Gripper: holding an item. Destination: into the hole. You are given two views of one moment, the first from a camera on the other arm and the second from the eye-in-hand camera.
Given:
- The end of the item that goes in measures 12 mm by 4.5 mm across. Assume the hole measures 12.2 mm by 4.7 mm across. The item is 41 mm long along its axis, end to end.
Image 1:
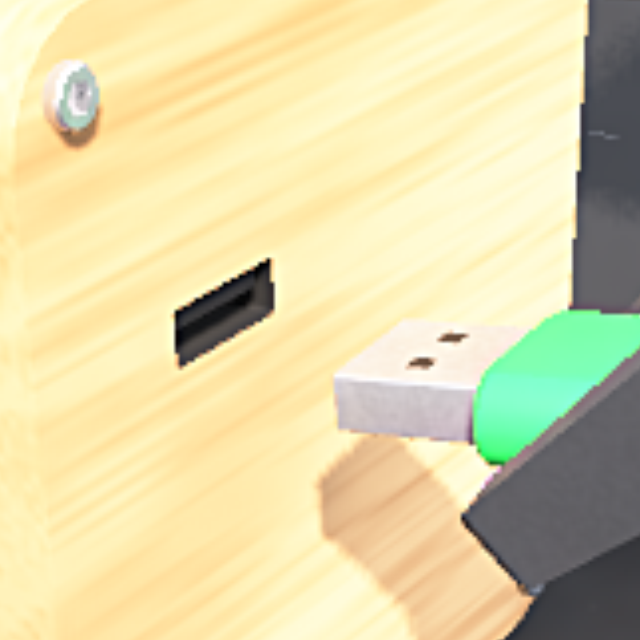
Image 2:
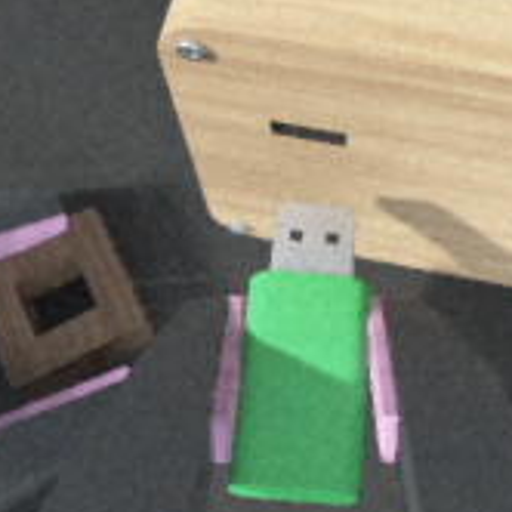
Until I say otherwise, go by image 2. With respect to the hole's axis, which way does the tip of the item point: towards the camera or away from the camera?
away
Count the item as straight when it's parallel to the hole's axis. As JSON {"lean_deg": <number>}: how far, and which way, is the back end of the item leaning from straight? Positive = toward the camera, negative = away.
{"lean_deg": 7.2}
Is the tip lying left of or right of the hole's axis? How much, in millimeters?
3.9 mm right
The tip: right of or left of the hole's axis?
right
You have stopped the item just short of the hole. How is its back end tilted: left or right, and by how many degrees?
Right, 6.7°
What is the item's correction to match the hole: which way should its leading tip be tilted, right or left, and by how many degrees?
Right, 6.7 degrees
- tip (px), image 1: (369, 373)
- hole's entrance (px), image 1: (225, 312)
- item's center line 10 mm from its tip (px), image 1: (493, 384)
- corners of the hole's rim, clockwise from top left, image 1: (173, 311), (272, 255), (274, 313), (176, 371)
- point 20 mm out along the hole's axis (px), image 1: (452, 372)
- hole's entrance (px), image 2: (308, 133)
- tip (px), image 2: (316, 210)
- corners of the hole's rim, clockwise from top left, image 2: (269, 119), (347, 133), (347, 147), (271, 133)
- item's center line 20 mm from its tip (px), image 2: (306, 335)
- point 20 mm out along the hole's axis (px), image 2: (279, 254)
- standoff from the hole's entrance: 10.7 mm
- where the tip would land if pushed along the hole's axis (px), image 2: (330, 148)
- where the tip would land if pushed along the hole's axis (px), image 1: (254, 342)
